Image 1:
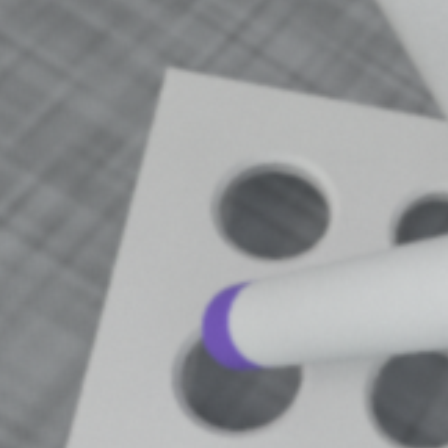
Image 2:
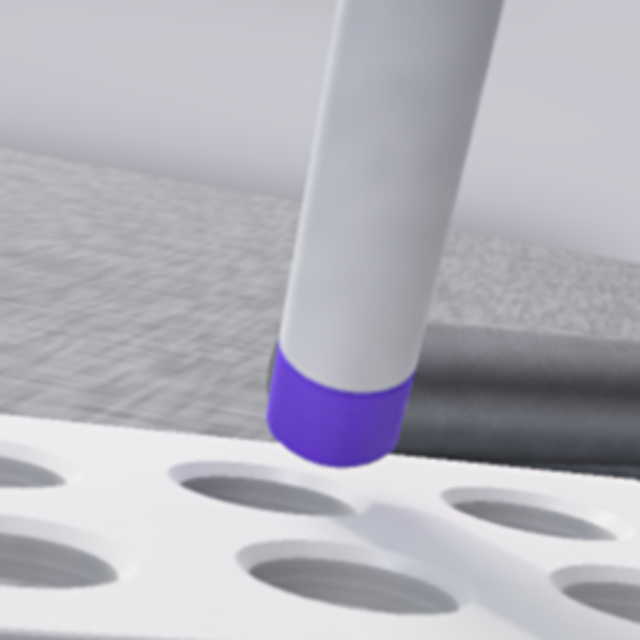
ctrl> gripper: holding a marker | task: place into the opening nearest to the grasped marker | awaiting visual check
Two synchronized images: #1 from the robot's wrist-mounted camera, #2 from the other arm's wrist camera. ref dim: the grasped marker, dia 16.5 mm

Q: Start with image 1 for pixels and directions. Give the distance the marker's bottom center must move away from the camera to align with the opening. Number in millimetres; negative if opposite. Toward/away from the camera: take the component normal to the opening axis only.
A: -7.0

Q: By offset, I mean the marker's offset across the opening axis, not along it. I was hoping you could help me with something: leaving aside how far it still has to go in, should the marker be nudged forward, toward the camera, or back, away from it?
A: forward

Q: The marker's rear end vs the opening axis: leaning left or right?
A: Right

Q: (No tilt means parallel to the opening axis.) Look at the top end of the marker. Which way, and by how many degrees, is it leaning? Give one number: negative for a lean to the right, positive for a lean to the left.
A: -25°

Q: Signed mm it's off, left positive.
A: -0.7 mm

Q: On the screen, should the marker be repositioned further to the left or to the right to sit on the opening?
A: It should be repositioned further to the left.

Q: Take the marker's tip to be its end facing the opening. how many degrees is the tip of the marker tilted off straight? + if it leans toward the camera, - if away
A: -15°

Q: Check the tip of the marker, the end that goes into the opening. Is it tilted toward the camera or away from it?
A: Away from it
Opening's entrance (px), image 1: [242, 372]
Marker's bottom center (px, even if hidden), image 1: [242, 326]
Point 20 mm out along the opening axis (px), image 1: [240, 344]
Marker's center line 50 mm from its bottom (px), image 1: [383, 303]
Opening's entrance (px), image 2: [270, 487]
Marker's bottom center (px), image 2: [331, 429]
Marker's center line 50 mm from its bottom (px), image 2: [407, 65]
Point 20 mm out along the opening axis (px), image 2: [296, 326]
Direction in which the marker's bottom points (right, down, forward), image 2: [-0.17, 0.73, 0.66]
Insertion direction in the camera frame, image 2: [-0.17, 0.96, 0.22]
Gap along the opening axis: 7.7 mm
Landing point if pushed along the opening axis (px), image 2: [321, 490]
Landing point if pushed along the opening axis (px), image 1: [243, 338]

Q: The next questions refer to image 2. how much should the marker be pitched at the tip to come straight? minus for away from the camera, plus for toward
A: +29°

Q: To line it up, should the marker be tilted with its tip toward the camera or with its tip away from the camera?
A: Tilt it 29° with its tip toward the camera.

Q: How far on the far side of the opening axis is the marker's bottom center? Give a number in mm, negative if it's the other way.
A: +3.2
